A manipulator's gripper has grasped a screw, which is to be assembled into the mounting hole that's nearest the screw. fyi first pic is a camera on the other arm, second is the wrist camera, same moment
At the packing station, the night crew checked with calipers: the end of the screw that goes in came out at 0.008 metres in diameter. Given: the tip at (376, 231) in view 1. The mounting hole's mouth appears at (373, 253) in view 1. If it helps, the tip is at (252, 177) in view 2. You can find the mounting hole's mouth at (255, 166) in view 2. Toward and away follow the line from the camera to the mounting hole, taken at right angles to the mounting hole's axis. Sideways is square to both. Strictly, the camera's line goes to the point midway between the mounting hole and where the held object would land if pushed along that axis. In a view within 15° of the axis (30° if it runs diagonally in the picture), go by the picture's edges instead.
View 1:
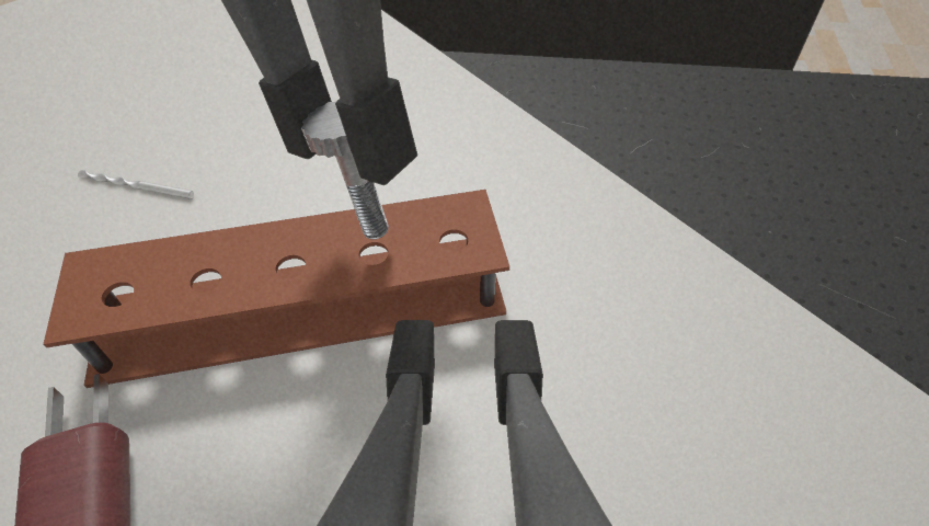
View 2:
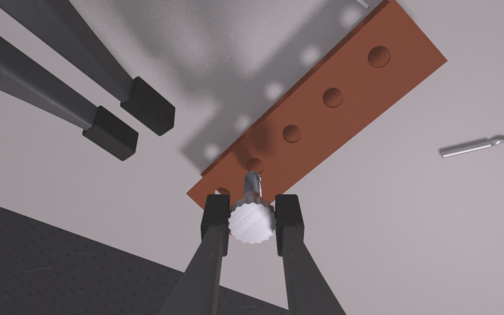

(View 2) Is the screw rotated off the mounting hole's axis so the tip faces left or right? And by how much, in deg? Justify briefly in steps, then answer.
Tip at (252, 177)
30 mm back along its center line: (252, 210)
If it were straight, that would be at (238, 209)
The difference has a component of 13.0 px right
At about 2.41 px/mm, that's 13.0 / 2.41 = 5.4 mm
Its back end leans asin(5.4 / 30) = 10° that way, so its tip points left
=> Left, 10°
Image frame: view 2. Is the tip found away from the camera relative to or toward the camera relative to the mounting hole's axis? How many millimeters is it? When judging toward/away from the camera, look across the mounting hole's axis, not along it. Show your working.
View 2: tip at (252, 177), mounting hole at (255, 166)
View 1: tip at (376, 231), mounting hole at (373, 253)
Let g be the gap along the axis, d the offset away from view 2's camera, and s the offset to the right in view 2
s ≈ 1.1 mm
In view 2 it looks 5.7 mm out along the axis: 0.44 g + 0.9 d - 0.01 s = 5.7
In view 1 it looks 6.4 mm out along the axis: 0.64 g + 0.27 d + 0.72 s = 6.4
Solving: g = 7.7 mm, d = 2.6 mm
=> Away, 2.6 mm
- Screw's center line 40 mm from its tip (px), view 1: (337, 118)
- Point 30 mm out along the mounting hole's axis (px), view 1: (360, 183)
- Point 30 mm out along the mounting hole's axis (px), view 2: (242, 194)
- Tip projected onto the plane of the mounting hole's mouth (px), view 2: (255, 171)
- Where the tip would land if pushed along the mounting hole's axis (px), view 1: (379, 247)
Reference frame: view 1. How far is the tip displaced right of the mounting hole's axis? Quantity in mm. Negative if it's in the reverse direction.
2.0
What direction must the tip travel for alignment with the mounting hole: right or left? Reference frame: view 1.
Left
